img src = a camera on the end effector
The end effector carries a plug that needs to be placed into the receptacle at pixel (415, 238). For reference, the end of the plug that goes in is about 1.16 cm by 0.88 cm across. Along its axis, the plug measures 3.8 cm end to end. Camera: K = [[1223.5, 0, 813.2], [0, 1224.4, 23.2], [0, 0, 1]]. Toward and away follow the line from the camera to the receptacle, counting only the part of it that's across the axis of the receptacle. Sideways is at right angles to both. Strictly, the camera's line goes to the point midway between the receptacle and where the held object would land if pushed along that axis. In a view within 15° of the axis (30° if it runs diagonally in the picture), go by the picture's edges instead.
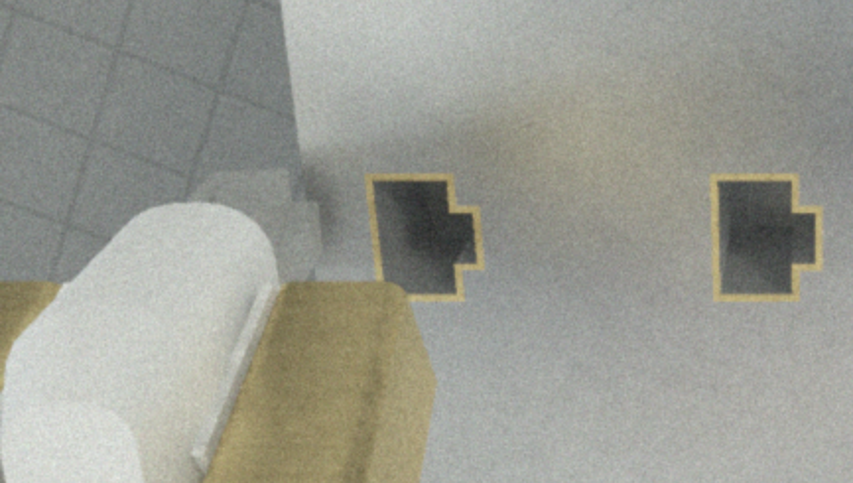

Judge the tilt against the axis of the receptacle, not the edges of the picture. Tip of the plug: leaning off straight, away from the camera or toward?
Away

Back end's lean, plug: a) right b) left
a

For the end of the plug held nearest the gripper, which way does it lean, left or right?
right

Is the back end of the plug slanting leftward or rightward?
It slants rightward.

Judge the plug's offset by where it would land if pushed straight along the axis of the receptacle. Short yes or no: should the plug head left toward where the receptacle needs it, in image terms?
No

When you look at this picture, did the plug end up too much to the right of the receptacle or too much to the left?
left
